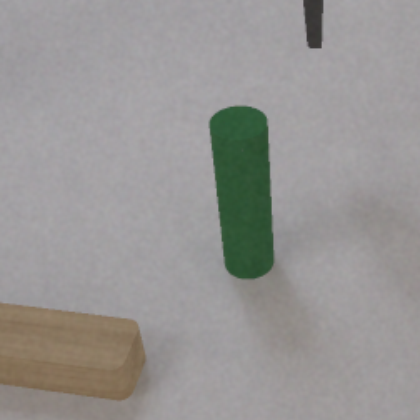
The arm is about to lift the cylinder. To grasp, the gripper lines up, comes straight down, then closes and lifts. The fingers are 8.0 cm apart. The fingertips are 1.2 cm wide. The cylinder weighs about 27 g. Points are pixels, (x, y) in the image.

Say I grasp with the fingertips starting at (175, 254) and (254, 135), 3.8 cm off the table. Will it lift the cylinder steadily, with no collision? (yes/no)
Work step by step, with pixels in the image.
Way in: clear.
The fingers overlap it by 3.9 cm from their tips.
Width at the pads: 2.1 cm
Once gripped, the pads press on it about 10° from head-on.
Weight: about 27 g
Center of mass: (244, 197), 0.9 cm horizontally from the middle of where it's gripped
The pads can hold that.
Answer: yes
